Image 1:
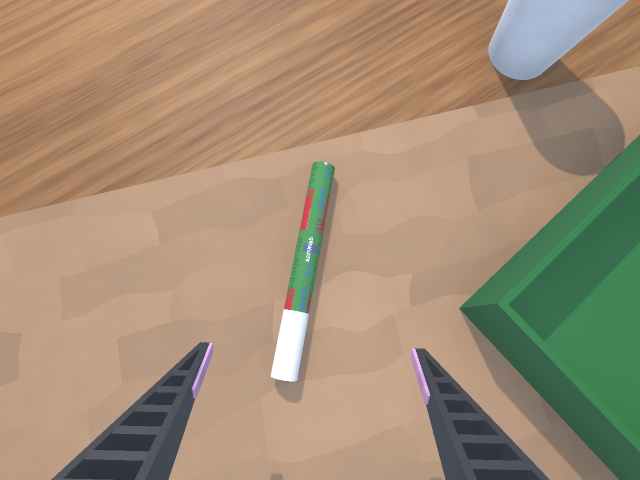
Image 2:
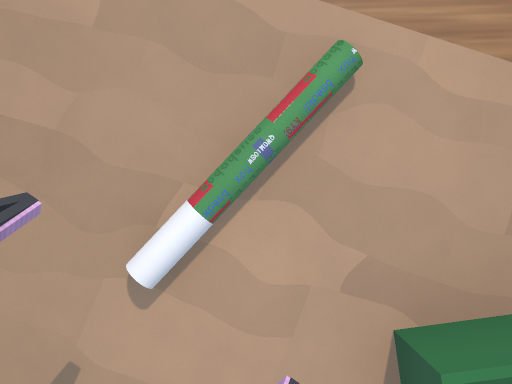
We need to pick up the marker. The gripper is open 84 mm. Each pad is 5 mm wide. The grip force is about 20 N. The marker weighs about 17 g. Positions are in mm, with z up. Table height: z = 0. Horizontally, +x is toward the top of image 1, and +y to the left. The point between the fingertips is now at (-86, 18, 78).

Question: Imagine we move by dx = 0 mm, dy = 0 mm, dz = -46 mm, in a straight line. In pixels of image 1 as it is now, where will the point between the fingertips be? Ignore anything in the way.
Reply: (312, 344)

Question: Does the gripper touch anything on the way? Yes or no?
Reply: No

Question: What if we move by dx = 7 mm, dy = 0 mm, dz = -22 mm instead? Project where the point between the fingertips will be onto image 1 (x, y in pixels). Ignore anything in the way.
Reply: (312, 331)

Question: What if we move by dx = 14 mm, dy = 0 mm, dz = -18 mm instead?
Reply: (312, 317)
